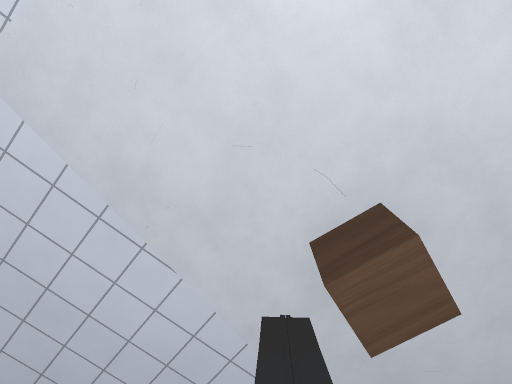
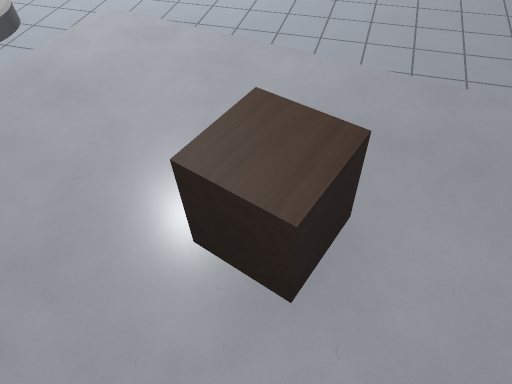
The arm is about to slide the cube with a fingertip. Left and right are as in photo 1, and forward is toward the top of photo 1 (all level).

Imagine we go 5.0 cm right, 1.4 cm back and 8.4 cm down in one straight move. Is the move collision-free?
No
